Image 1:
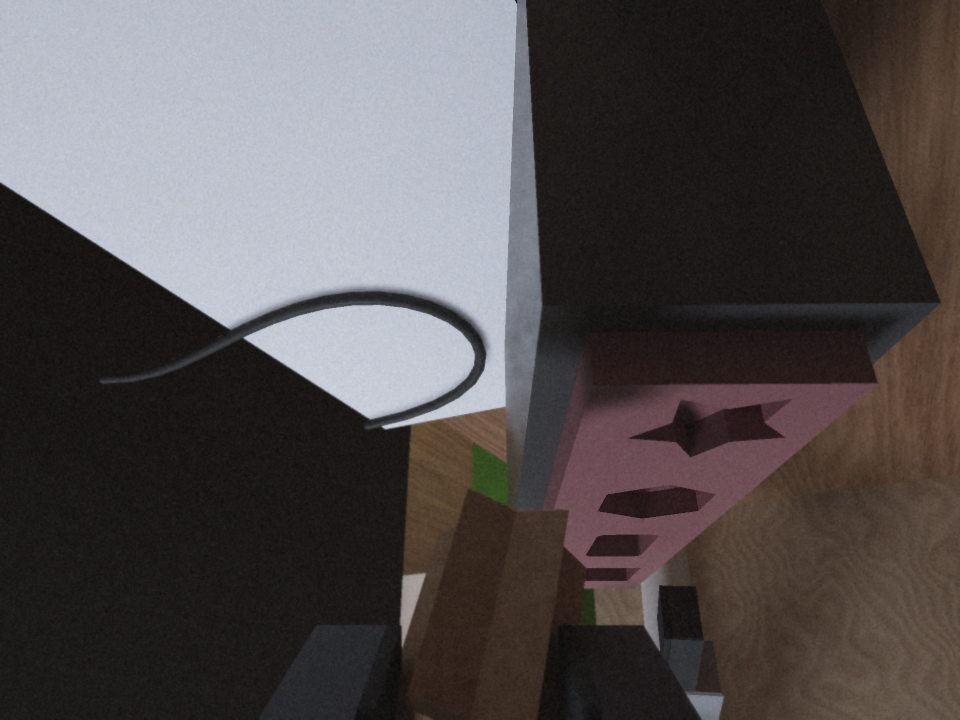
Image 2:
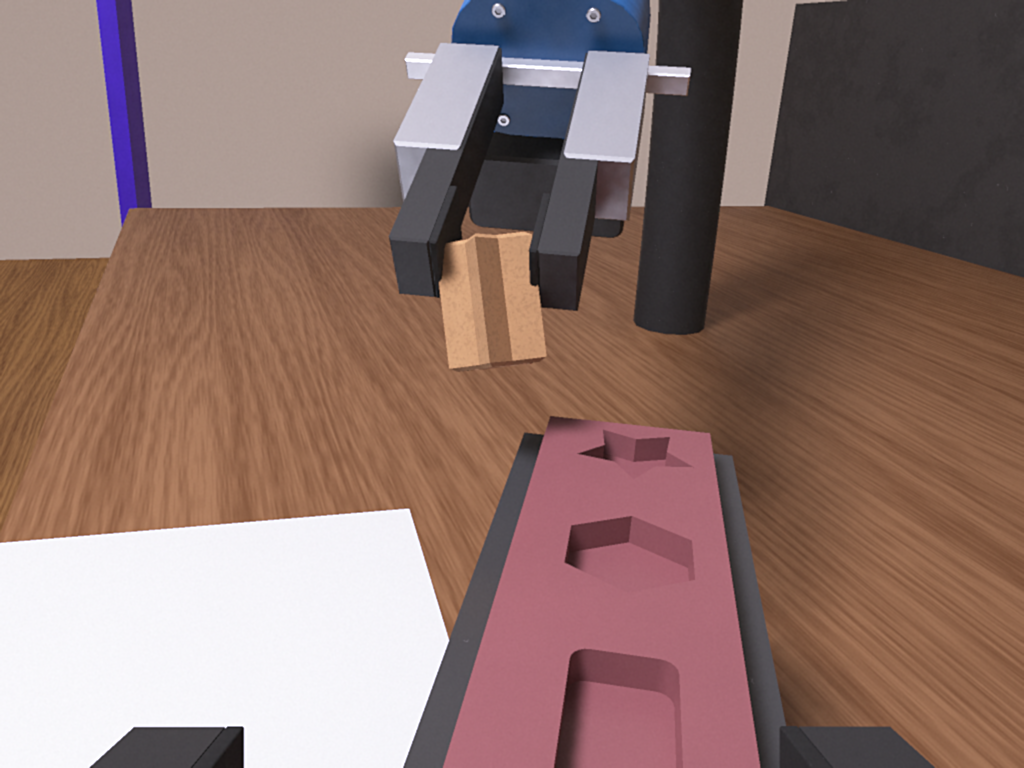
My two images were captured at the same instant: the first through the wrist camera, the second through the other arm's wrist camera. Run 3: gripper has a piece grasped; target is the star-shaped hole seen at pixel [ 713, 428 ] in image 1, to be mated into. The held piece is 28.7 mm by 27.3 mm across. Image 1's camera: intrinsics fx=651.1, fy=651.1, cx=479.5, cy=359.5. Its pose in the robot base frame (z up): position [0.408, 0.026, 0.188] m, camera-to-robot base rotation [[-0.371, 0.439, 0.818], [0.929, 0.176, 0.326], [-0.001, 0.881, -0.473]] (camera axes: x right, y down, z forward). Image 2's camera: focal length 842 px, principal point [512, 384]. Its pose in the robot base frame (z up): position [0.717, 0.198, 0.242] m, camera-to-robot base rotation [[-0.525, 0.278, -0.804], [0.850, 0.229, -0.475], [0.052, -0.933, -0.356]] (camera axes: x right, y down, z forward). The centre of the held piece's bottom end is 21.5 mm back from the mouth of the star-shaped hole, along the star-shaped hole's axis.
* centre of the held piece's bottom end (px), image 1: [514, 532]
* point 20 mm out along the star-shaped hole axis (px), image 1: [731, 526]
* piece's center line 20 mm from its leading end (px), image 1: [491, 635]
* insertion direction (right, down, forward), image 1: [0.00, -0.88, 0.47]
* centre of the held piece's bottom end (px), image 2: [501, 366]
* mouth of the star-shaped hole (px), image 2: [635, 452]
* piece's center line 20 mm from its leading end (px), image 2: [492, 298]
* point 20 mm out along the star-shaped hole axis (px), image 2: [642, 388]
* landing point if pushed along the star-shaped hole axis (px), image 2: [497, 433]
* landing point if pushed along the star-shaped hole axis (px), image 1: [511, 425]

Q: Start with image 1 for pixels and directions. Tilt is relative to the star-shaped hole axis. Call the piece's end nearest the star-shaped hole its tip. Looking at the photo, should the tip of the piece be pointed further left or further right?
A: It should be pointed further left.

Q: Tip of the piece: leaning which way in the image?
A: Right

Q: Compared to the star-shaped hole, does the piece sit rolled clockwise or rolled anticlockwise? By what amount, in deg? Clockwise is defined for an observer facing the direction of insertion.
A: 0.9 degrees clockwise

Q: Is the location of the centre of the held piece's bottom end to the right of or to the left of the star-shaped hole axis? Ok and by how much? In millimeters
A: 40.0 mm left

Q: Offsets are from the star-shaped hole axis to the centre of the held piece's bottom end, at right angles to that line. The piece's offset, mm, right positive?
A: -40.0 mm

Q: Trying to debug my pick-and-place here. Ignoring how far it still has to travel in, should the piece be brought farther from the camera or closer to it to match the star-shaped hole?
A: Farther

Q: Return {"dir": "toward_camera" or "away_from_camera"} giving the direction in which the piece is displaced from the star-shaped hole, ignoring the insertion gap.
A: {"dir": "toward_camera"}

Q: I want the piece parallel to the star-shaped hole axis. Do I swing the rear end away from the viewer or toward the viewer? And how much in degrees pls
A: 21.3 degrees away

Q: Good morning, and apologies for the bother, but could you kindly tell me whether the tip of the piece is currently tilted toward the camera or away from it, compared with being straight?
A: Away

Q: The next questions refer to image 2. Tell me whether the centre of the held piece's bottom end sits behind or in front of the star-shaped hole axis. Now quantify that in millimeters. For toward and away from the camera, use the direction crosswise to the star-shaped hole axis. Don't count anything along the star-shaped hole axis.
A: 4.9 mm behind

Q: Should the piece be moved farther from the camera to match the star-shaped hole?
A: No
